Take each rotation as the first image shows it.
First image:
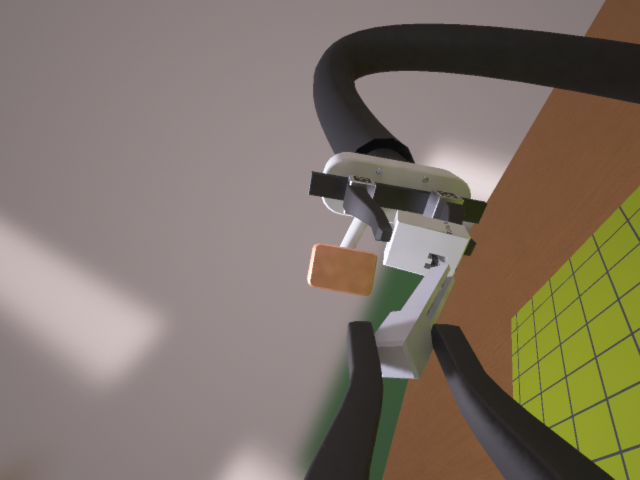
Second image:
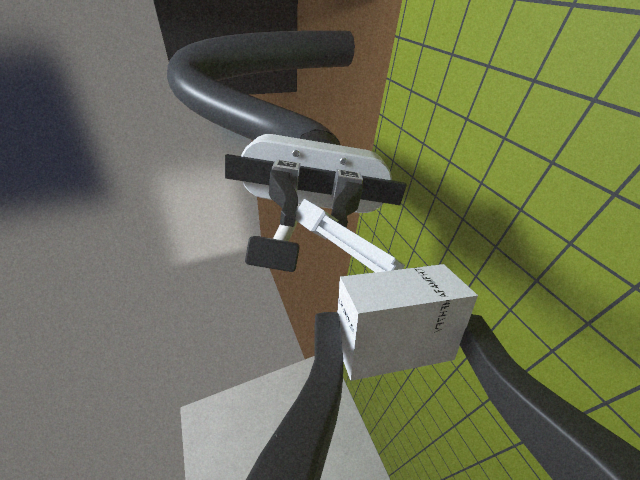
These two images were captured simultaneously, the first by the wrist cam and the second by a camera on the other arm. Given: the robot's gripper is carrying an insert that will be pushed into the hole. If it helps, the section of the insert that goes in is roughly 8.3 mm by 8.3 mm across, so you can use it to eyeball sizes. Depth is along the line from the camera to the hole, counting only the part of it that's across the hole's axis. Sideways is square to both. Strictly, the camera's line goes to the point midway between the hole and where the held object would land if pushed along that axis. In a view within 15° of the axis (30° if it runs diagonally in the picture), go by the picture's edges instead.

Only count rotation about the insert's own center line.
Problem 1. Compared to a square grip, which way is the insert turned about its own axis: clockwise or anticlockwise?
anticlockwise
